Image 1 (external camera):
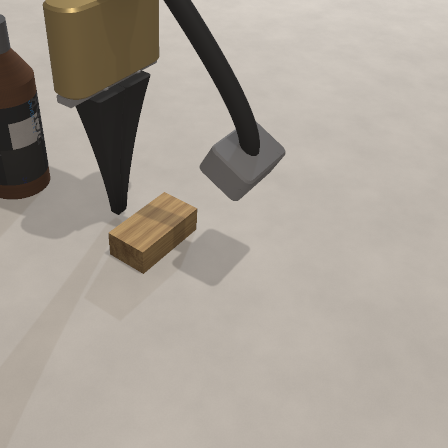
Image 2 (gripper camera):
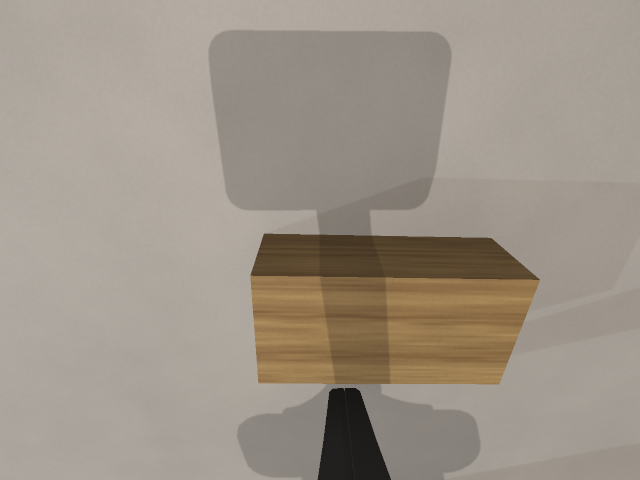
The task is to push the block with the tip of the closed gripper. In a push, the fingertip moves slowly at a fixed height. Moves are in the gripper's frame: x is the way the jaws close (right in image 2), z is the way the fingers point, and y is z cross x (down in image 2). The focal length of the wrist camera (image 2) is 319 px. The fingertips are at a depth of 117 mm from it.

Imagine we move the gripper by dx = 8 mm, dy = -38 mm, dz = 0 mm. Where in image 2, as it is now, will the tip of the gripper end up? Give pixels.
(371, 310)

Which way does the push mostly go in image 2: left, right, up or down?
up

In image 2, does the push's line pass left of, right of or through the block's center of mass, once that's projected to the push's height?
Through it

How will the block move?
It slides along with almost no turn.
